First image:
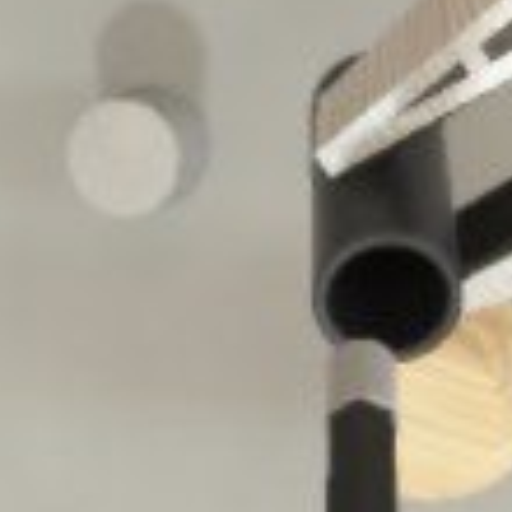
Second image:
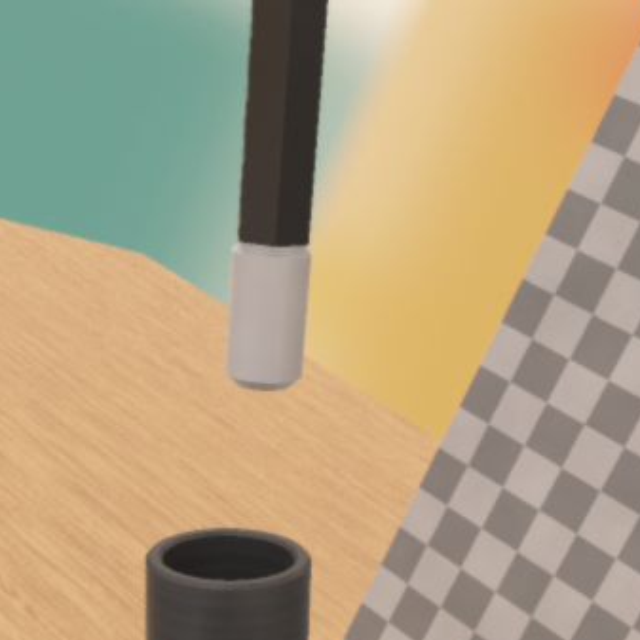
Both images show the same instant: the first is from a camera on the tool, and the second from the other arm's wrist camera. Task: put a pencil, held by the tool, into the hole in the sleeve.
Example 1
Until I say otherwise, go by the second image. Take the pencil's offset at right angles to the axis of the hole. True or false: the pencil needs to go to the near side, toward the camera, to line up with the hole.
True
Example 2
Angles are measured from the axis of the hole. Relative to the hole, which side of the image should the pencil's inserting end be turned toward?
Right
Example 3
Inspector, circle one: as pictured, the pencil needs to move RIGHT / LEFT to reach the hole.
Left
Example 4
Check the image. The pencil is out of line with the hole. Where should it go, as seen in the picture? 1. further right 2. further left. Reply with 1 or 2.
2
